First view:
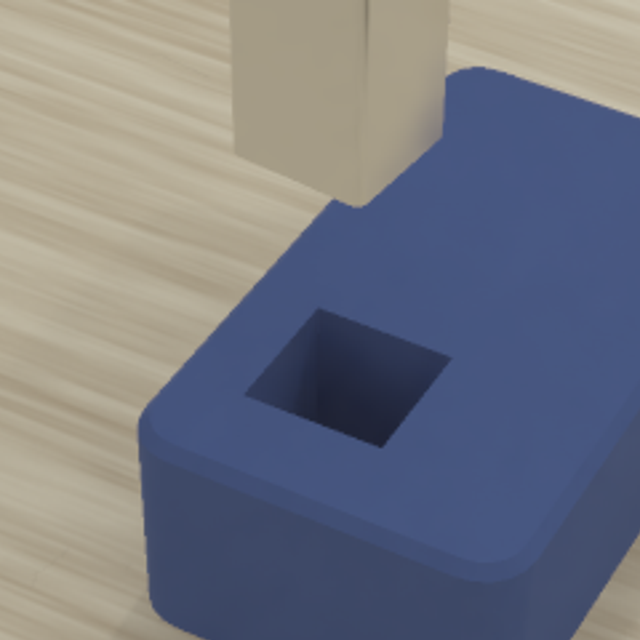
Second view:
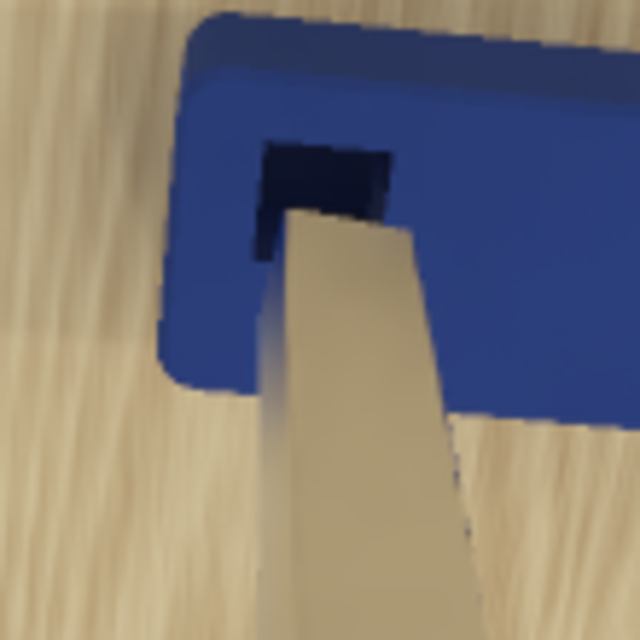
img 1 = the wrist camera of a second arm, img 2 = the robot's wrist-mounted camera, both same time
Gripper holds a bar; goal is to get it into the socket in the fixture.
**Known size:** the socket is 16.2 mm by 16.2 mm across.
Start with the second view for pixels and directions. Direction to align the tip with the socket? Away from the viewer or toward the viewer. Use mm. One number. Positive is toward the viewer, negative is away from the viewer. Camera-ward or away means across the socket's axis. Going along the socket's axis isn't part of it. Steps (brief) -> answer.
The second view: tip at (335, 280), socket at (321, 207)
The first view: tip at (338, 142), socket at (349, 376)
Let g be the gap along the axis, d the offset away from the second view's camera, and s the offset to the right in the second view
s ≈ 0.9 mm
In the second view it looks 8.3 mm out along the axis: 0.36 g + 0.93 d - 0.01 s = 8.3
In the first view it looks 21.9 mm out along the axis: 0.76 g - 0.18 d + 0.63 s = 21.9
Solving: g = 27.7 mm, d = -1.8 mm
Answer: -1.8
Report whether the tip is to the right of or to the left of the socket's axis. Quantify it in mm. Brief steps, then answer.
Tip at (335, 280), socket at (321, 207)
Gap along the axis ≈ 27.8 mm
Pushed straight in, it lands at (328, 192)
Its miss has a component of 7.5 px to the right
Scale that way ≈ 7.92 px/mm
Offset = 7.5 / 7.92 = 0.9 mm
Answer: right, 0.9 mm
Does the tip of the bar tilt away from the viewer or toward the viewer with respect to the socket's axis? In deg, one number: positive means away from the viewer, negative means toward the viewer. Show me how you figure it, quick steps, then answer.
If it were straight, the bar would be seen about 24° from end-on
It's seen about 23° from end-on
Its back end leans 24 - 23 = 1° toward the viewer, so its tip points away from the viewer
Answer: 1
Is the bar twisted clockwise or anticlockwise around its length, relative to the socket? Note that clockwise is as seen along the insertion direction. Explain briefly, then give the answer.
Across its tip, its midline runs from (270, 267) to (400, 292)
Matched to the socket, that would run from (269, 274) to (401, 286)
So it's rolled about 6° clockwise
Answer: clockwise
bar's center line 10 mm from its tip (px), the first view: (340, 49)
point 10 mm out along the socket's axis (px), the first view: (351, 300)
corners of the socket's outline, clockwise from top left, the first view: (318, 307), (452, 357), (381, 448), (243, 395)
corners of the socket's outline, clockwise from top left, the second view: (264, 140), (393, 152), (377, 271), (251, 260)
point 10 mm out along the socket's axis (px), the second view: (324, 237)
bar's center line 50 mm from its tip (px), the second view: (354, 500)
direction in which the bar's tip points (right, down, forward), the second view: [0.01, -0.45, 0.89]
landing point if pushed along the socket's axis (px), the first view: (334, 366)
